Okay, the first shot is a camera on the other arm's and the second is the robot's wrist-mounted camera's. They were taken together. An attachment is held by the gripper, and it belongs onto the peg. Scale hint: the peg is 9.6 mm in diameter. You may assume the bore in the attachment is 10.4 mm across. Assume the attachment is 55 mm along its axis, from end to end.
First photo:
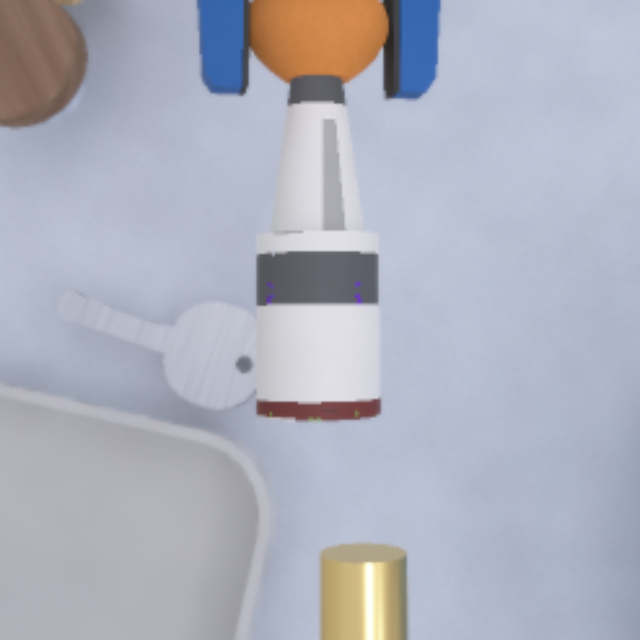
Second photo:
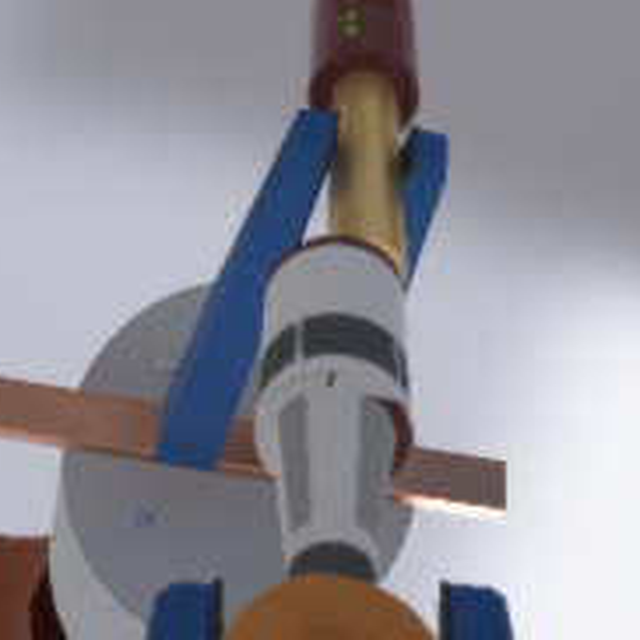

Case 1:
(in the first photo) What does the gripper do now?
Shift the attachment 5 mm right and 8 mm to the near side. Then slide it straight on.
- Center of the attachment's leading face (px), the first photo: (318, 415)
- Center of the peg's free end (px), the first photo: (363, 552)
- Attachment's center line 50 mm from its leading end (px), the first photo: (316, 8)
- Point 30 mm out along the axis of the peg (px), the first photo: (361, 276)
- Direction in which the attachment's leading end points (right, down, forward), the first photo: [0.01, 0.98, -0.18]
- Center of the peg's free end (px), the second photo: (366, 272)
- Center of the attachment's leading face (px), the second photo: (335, 291)
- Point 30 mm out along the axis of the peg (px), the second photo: (369, 468)
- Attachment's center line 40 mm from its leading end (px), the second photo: (331, 604)
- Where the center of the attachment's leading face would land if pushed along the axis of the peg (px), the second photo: (336, 212)
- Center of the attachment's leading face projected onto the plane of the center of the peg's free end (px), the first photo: (318, 538)

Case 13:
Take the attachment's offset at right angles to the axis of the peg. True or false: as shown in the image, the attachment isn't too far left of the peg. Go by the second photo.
False
